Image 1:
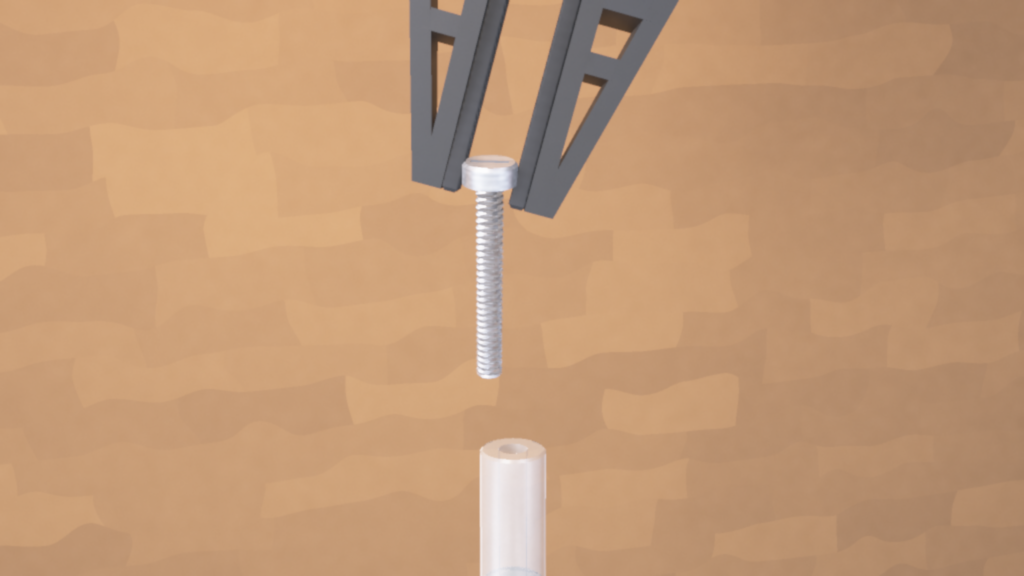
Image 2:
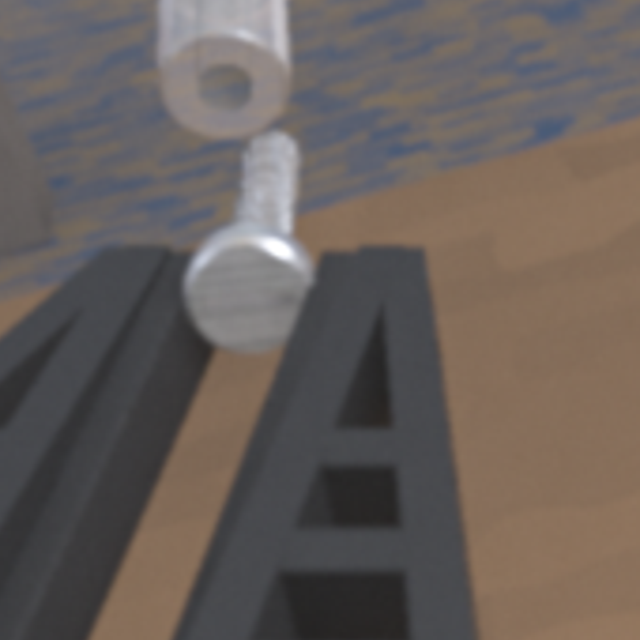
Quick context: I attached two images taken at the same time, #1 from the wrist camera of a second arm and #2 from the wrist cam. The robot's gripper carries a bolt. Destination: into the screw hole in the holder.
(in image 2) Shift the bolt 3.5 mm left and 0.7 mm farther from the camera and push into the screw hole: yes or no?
No. Swing the bolt's back end 3° right and 16° farther from the camera, pivoting on its tip. Then make that move, and push it straight in.
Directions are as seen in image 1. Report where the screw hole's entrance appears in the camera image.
(512, 448)
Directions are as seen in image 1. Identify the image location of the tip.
(489, 372)
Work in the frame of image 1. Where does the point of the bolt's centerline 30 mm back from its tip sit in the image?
(489, 182)
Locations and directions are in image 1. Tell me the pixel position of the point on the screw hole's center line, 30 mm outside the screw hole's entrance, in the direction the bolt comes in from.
(512, 255)
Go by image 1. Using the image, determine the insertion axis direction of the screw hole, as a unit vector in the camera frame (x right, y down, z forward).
[0.00, 0.99, 0.14]
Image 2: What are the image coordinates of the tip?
(273, 157)
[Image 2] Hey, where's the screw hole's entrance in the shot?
(224, 87)
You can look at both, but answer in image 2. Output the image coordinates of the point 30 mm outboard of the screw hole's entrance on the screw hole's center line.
(226, 300)
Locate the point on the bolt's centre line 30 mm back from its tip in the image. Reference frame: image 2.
(252, 283)
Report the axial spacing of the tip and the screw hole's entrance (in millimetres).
12.1 mm
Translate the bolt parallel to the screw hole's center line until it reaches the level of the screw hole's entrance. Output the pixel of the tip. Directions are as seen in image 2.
(270, 80)
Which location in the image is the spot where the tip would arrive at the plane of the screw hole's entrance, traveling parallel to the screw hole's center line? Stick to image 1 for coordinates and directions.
(489, 448)
